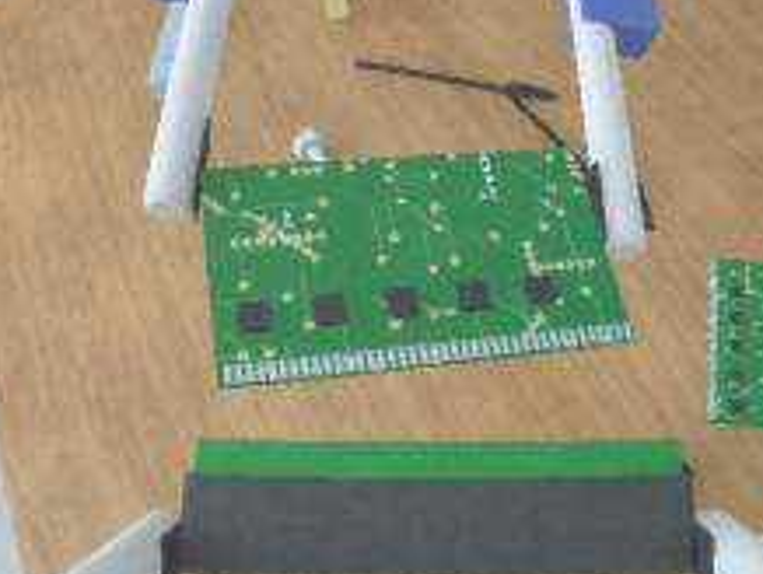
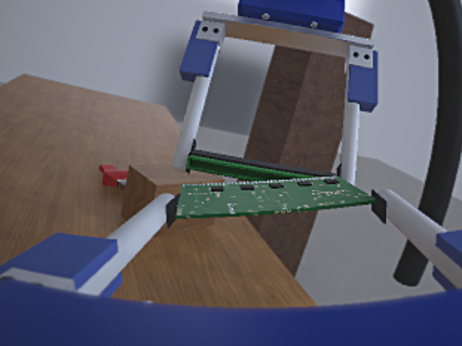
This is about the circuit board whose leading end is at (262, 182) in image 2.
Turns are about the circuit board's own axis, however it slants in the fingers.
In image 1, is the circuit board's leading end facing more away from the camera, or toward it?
toward

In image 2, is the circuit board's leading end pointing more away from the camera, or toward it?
away
